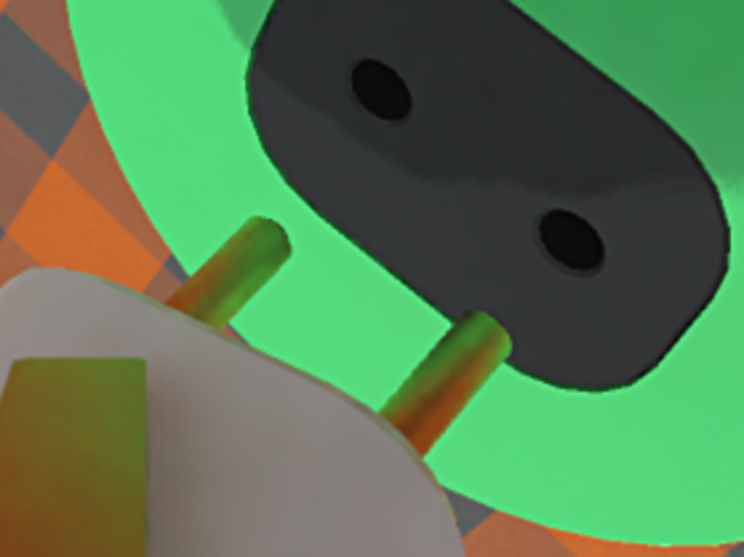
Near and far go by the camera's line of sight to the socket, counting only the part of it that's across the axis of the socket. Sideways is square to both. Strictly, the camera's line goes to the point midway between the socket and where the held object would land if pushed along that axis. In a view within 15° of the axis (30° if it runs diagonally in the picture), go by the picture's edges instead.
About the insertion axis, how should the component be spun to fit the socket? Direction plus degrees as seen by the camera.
CW 24.5°
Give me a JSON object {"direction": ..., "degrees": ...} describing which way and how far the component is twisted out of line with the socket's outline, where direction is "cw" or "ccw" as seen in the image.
{"direction": "ccw", "degrees": 24.5}
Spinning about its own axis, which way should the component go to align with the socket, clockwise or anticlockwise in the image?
It should go clockwise.
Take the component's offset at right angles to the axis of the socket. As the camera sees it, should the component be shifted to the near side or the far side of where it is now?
the far side
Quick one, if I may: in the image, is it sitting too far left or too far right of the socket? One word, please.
right
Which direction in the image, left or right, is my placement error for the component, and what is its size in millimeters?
Right, 0.7 mm
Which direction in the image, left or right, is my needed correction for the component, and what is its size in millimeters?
Left, 0.7 mm
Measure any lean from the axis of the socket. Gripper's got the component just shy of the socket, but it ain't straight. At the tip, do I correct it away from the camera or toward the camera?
Away
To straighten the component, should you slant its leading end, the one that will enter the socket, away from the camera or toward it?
away
